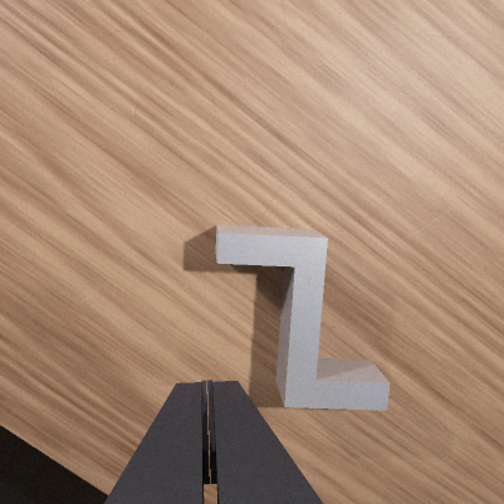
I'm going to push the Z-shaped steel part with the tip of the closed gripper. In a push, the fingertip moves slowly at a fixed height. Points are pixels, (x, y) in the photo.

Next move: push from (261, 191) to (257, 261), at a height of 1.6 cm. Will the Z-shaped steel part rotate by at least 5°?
Yes

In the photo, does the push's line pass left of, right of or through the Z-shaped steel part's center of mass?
Left of it

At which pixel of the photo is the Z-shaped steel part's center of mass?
(299, 315)

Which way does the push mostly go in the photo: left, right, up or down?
down
